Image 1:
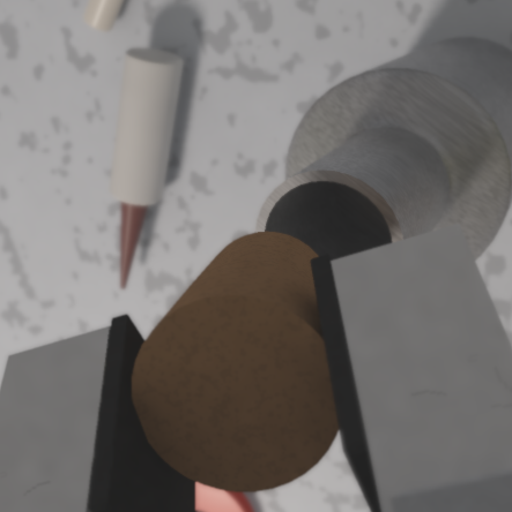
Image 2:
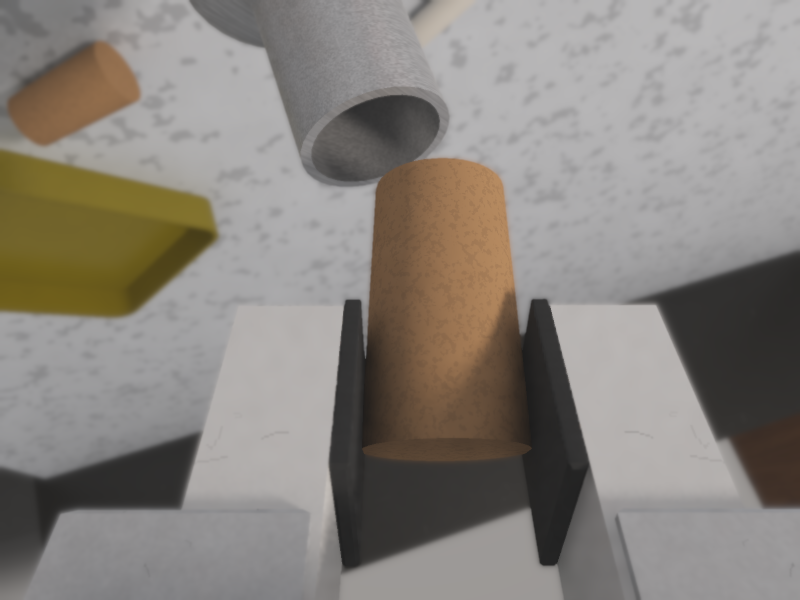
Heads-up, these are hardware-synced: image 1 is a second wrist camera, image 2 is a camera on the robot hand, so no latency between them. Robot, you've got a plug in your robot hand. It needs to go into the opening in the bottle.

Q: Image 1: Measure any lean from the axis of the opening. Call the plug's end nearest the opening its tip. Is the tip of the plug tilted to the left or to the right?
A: The tip is tilted to the left.
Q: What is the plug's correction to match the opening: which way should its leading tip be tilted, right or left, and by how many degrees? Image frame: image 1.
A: Right, 17 degrees
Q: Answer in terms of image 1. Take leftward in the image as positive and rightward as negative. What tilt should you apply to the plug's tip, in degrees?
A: -17°
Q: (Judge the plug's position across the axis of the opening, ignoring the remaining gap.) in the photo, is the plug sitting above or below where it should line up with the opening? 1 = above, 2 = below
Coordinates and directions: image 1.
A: 2
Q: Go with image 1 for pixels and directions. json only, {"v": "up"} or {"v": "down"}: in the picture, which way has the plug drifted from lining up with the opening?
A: {"v": "down"}
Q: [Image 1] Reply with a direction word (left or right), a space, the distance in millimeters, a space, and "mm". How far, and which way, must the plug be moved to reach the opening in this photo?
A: right 4.8 mm
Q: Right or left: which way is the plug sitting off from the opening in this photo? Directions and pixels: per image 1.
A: left
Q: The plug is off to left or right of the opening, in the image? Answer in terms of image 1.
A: Left
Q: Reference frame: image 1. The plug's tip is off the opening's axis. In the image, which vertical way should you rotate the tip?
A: Up
